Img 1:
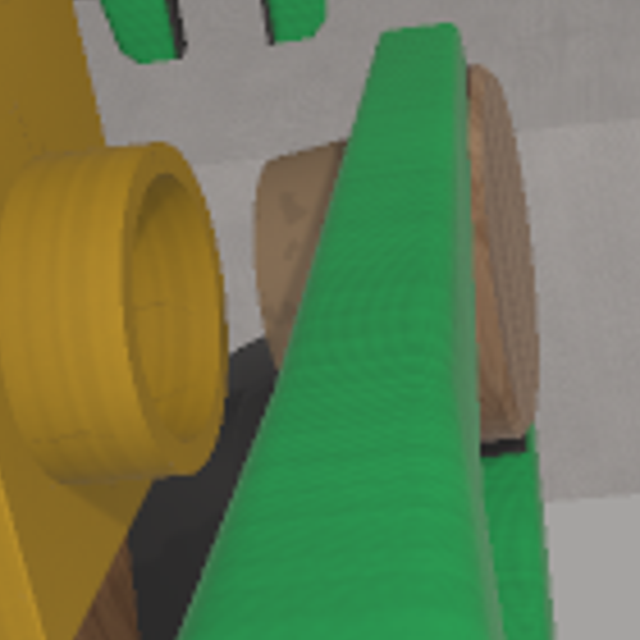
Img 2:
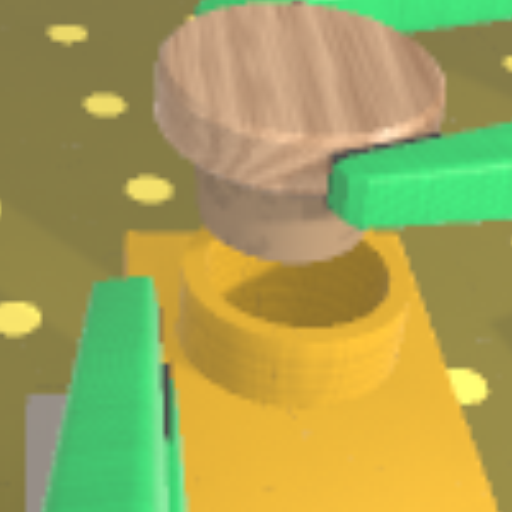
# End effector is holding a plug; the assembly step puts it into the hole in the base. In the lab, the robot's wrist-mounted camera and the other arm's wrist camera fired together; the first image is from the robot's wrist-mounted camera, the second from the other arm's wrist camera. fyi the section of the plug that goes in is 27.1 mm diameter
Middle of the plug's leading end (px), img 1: [286, 273]
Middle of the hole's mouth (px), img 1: [179, 306]
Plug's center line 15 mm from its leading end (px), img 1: [430, 257]
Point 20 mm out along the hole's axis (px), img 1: [372, 287]
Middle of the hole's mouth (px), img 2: [297, 269]
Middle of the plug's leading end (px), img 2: [282, 212]
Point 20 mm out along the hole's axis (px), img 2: [314, 152]
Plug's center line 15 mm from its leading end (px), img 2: [295, 120]
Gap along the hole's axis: 10.7 mm
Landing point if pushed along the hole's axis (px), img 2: [274, 273]
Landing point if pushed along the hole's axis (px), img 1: [185, 283]

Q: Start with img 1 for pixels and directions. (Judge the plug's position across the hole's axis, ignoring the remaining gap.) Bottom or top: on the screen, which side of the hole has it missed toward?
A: top

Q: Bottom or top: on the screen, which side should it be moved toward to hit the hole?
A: bottom

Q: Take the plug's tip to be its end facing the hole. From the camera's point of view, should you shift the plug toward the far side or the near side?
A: The near side

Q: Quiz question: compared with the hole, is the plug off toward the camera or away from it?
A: Away from it

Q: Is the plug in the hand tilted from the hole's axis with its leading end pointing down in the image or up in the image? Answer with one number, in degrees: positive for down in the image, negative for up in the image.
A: 0.4
